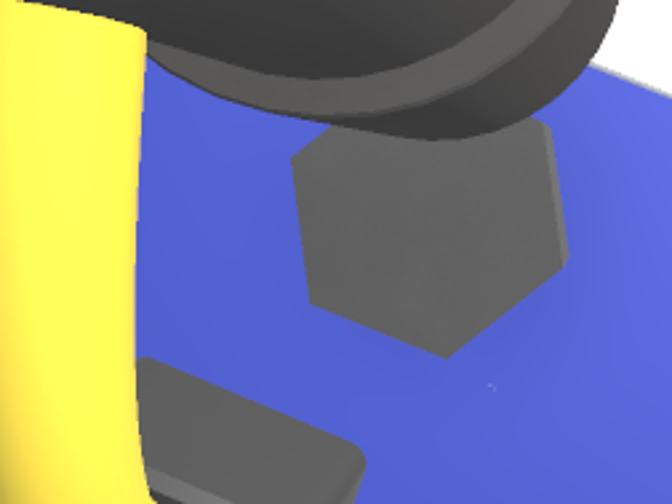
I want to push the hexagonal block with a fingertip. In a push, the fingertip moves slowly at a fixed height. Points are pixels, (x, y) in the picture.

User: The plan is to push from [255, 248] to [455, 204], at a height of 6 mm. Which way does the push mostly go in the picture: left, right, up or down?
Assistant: right

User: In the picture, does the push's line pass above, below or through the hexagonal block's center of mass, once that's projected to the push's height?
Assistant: Through it

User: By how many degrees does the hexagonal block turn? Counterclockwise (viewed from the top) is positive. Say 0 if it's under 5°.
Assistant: 0
